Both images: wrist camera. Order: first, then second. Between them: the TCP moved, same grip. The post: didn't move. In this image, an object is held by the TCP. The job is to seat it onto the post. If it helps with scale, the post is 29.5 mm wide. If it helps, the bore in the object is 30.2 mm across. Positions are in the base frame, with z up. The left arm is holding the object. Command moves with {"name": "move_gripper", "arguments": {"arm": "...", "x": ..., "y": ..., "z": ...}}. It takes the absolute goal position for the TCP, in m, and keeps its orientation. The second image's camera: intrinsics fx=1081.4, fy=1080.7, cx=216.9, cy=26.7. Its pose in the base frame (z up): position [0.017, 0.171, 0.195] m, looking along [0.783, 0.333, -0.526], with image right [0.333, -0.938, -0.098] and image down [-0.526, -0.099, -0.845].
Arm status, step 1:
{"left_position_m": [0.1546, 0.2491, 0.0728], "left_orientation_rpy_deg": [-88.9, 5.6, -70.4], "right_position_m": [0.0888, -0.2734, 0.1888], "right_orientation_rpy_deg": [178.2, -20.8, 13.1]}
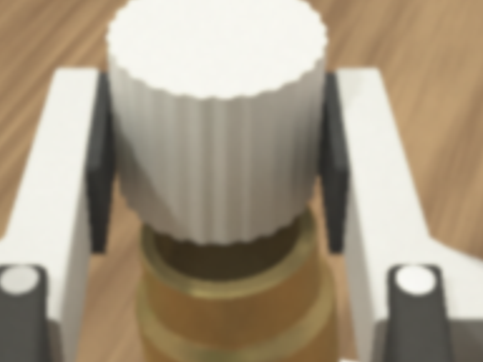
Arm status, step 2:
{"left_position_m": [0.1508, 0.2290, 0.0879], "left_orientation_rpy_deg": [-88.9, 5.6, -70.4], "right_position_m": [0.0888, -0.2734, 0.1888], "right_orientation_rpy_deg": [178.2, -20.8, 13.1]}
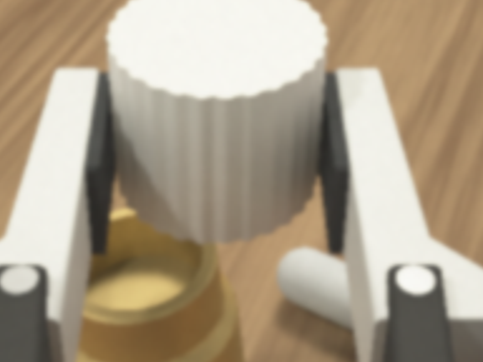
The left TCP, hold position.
{"name": "move_gripper", "arguments": {"arm": "left", "x": 0.1508, "y": 0.2290, "z": 0.0879}}
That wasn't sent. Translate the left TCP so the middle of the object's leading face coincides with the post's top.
{"name": "move_gripper", "arguments": {"arm": "left", "x": 0.1451, "y": 0.2443, "z": 0.0698}}
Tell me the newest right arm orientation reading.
[178.2, -20.8, 13.1]
